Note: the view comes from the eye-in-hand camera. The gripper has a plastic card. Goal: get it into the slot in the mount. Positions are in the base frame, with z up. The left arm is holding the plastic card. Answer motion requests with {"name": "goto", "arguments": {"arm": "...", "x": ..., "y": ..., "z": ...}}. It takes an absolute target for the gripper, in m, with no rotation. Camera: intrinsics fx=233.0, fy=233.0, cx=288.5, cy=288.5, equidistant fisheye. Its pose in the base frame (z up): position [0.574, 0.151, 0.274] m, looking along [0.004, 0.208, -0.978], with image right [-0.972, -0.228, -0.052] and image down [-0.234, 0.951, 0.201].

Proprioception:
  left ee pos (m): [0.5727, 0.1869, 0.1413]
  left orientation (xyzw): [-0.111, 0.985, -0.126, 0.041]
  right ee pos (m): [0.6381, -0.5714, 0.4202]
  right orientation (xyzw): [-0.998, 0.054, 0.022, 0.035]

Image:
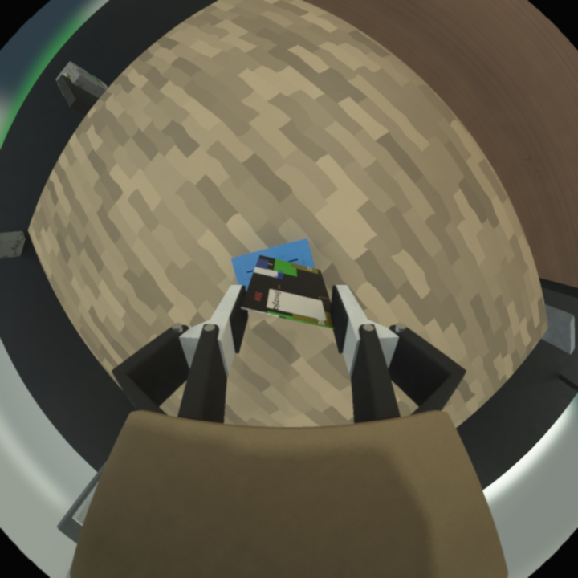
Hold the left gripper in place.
{"name": "goto", "arguments": {"arm": "left", "x": 0.5727, "y": 0.1869, "z": 0.1413}}
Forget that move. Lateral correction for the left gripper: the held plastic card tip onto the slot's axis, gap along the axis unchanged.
{"name": "goto", "arguments": {"arm": "left", "x": 0.5913, "y": 0.1981, "z": 0.1413}}
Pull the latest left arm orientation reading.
[-0.111, 0.985, -0.126, 0.041]
